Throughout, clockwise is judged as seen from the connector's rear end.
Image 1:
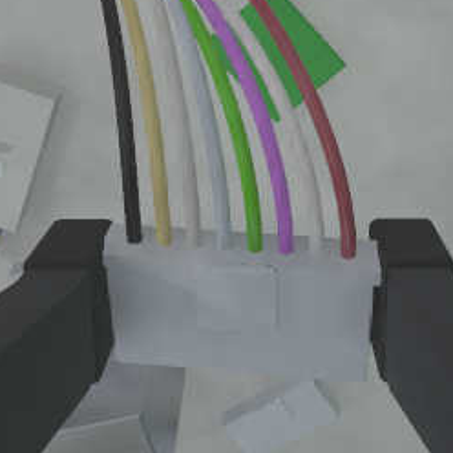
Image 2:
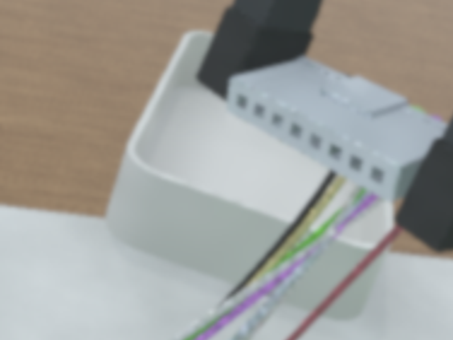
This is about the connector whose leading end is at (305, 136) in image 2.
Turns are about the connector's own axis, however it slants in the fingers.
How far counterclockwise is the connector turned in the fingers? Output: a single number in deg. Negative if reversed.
-7
